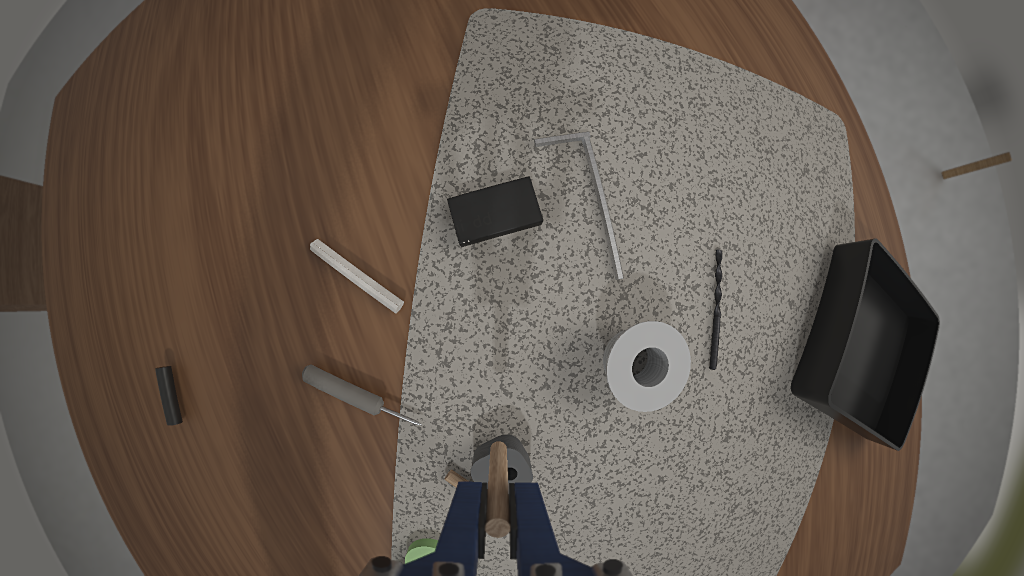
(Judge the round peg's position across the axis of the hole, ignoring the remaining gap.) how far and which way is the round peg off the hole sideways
5 mm left
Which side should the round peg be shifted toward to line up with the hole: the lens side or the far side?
the far side
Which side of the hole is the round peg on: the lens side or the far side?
the lens side
